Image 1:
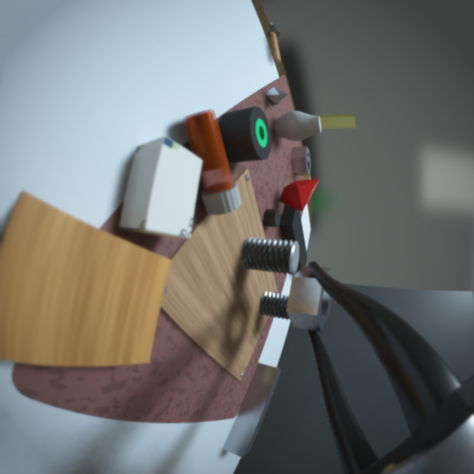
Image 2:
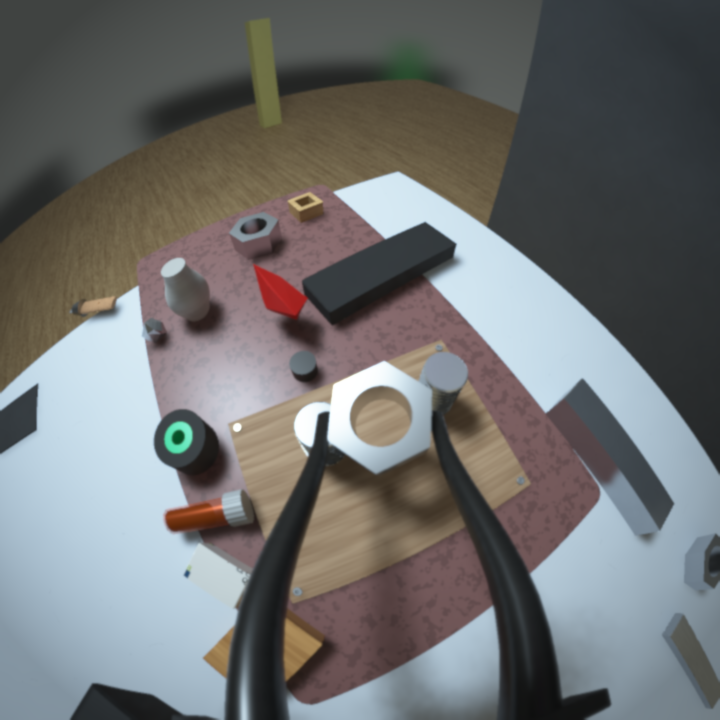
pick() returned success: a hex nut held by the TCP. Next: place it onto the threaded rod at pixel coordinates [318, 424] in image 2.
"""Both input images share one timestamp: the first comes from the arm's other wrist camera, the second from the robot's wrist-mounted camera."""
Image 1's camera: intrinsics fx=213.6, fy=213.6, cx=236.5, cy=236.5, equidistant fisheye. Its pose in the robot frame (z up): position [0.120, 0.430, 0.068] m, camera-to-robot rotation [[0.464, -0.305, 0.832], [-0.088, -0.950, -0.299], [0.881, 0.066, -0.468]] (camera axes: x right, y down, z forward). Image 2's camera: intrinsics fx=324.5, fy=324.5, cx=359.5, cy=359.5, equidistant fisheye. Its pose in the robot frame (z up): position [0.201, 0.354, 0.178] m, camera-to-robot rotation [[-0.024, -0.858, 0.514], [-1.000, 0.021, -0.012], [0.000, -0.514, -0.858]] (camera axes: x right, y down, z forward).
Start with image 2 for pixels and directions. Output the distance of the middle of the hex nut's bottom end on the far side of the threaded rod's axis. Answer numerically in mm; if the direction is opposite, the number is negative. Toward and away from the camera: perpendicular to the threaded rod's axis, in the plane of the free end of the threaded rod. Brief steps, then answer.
Image 2: leading end at (383, 426), threaded rod at (318, 424)
Image 1: leading end at (298, 296), threaded rod at (295, 258)
Let g be the gap along the axis, d the offset away from image 2's camera, and s the offset to the right in image 2
s ≈ 28.4 mm
In image 2 it looks -9.8 mm out along the axis: 0.35 g + 0.9 d - 0.25 s = -9.8
In image 1 it looks 5.4 mm out along the axis: 0.98 g + 0.18 d + 0.09 s = 5.4
Solving: g = 3.7 mm, d = -4.4 mm
So: -4.4
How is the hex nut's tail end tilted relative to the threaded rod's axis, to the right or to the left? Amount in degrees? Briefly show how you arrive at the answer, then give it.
Leading end at (383, 426)
20 mm back along its center line: (380, 415)
If it were straight, that would be at (386, 408)
The difference has a component of 6.5 px to the left
At about 2.61 px/mm, that's 6.5 / 2.61 = 2.5 mm
Its tail end leans asin(2.5 / 20) = 7° that way, so its leading end points to the right
So: 7 degrees left
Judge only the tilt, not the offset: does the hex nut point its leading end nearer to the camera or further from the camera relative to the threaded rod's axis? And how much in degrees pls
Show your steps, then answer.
If it were straight, the hex nut would be seen about 20° from end-on
It's seen about 12° from end-on
Its tail end leans 20 - 12 = 8° nearer to the camera, so its leading end points further from the camera
So: 8 degrees further
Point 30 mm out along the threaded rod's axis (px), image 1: (340, 262)
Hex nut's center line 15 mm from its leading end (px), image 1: (318, 298)
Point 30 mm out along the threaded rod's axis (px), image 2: (309, 397)
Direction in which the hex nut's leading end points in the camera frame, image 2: [0.11, 0.39, 0.91]
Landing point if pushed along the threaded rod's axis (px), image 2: (382, 428)
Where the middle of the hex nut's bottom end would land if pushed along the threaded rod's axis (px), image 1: (293, 295)
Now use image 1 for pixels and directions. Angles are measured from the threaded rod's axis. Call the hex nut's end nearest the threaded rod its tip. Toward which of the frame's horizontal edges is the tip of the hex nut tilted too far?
Toward the bottom edge
